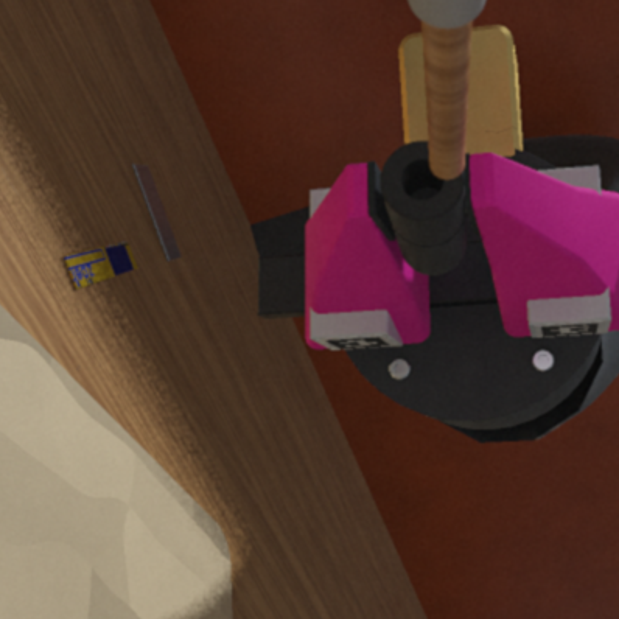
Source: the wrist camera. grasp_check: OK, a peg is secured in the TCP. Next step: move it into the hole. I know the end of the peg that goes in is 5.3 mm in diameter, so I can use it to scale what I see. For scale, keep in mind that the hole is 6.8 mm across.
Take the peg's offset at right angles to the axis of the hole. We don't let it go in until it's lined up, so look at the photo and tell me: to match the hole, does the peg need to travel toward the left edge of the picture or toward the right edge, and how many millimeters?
Toward the left edge, 4.1 mm
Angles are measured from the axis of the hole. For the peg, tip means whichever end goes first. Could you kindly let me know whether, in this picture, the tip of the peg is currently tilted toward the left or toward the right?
The tip is tilted toward the left.
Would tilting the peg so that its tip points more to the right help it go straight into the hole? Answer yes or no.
yes
